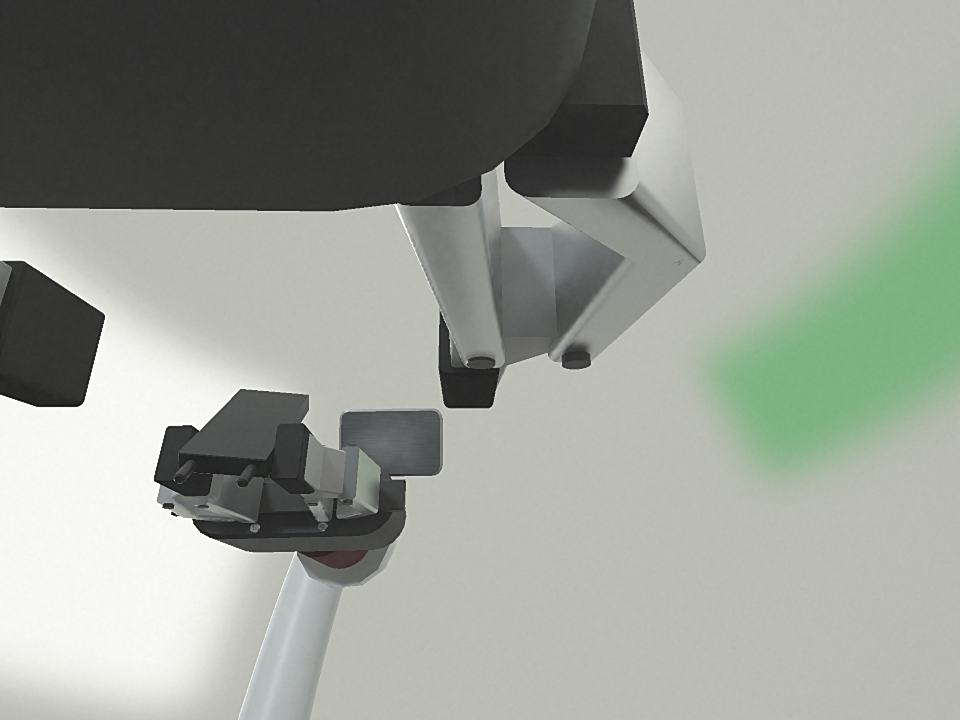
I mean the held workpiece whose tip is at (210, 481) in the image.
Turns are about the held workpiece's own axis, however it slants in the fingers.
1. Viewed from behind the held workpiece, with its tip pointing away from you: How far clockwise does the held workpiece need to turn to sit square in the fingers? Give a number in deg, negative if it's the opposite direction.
6.6
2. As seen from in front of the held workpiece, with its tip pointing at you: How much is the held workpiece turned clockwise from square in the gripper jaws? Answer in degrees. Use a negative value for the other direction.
6.6
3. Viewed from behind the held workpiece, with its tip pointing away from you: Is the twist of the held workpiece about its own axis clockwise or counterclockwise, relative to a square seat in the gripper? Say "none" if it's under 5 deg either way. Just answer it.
Counterclockwise
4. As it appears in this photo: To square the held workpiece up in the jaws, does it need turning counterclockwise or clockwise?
Counterclockwise
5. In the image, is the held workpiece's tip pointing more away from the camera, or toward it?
Toward
